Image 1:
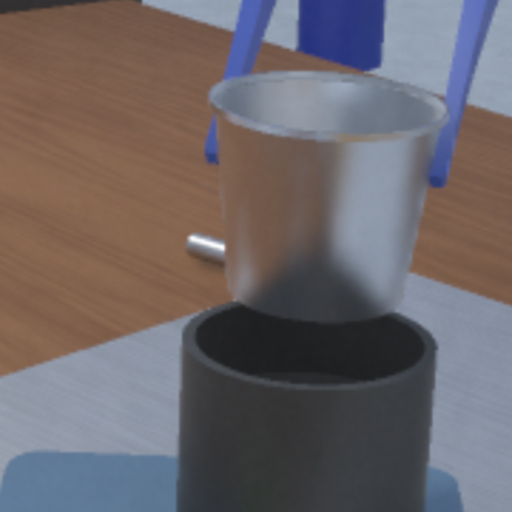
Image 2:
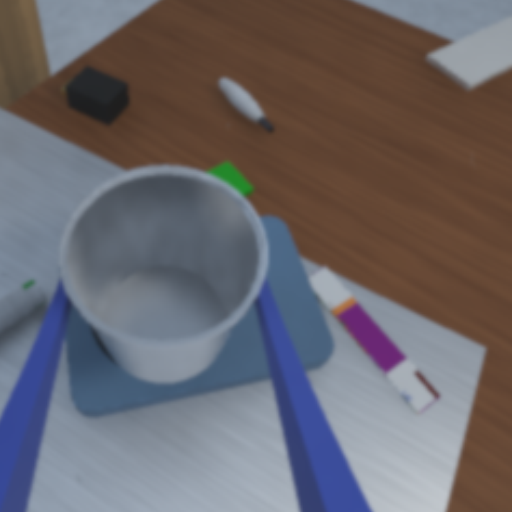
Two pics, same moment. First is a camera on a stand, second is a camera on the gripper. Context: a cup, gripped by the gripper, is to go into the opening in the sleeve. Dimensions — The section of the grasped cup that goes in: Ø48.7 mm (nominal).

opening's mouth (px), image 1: (309, 340)
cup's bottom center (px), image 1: (315, 290)
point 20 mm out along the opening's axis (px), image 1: (313, 267)
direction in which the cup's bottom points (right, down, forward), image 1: [-0.05, 0.94, 0.33]
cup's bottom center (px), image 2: (164, 319)
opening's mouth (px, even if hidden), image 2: (155, 253)
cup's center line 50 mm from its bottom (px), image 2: (163, 251)
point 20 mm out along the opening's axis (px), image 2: (154, 227)
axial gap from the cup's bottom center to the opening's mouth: 2.5 mm
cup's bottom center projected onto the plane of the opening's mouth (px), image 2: (164, 322)
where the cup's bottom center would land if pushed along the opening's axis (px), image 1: (314, 298)
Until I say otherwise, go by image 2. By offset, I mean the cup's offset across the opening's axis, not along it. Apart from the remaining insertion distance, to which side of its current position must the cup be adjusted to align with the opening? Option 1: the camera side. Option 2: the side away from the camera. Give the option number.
2
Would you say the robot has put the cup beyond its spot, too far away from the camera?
No
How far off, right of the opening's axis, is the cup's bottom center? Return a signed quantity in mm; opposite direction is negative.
4.0
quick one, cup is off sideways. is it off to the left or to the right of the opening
to the right
